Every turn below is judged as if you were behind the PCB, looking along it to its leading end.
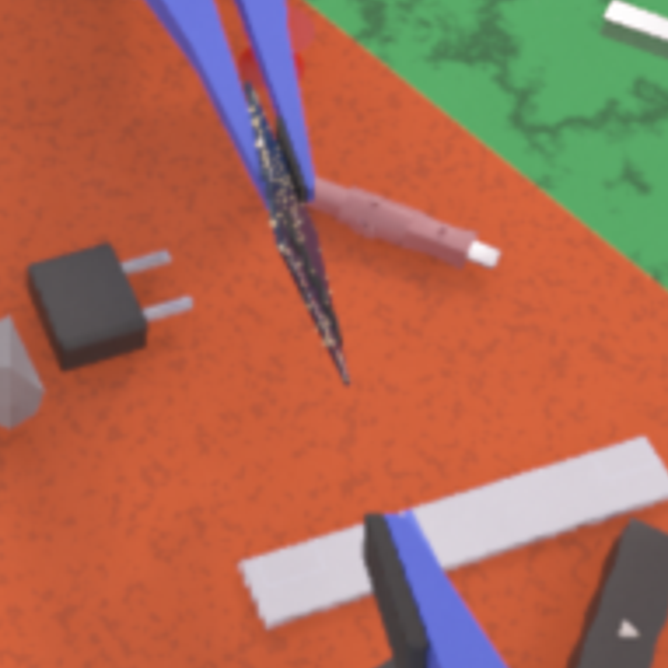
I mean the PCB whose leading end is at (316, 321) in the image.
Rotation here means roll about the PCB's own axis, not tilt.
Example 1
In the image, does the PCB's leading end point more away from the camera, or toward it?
Toward
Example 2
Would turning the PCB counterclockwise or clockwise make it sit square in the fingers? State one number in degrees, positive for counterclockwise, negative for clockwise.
15
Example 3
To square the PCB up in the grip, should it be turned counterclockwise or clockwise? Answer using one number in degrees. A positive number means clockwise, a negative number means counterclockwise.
-15
